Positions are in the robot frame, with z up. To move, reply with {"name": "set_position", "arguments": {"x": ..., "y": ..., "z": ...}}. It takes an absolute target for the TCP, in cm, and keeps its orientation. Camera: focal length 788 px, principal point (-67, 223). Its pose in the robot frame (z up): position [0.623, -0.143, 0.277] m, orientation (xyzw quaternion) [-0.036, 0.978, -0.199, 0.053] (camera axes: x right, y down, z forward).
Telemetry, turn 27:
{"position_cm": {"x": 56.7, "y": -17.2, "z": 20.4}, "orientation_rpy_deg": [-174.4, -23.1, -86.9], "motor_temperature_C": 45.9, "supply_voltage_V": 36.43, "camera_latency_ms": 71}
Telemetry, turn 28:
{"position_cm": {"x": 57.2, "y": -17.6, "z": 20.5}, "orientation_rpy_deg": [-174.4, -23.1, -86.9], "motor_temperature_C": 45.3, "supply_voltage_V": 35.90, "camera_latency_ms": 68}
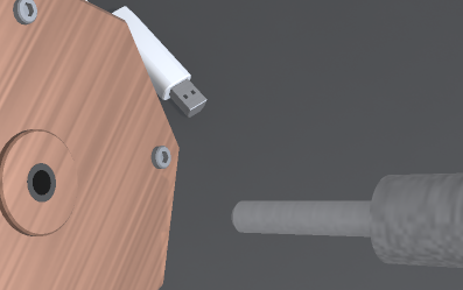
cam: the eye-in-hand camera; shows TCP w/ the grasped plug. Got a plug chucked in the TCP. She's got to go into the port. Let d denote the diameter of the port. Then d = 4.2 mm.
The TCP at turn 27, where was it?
{"x": 56.7, "y": -17.2, "z": 20.4}
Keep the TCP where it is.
{"name": "set_position", "arguments": {"x": 57.2, "y": -17.6, "z": 20.5}}
